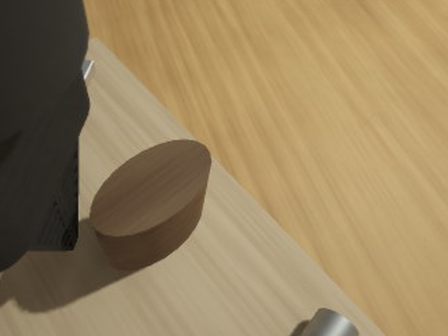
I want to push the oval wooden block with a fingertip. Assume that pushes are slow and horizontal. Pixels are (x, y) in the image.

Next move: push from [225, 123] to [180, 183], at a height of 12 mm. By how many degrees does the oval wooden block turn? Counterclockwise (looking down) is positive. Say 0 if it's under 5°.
0
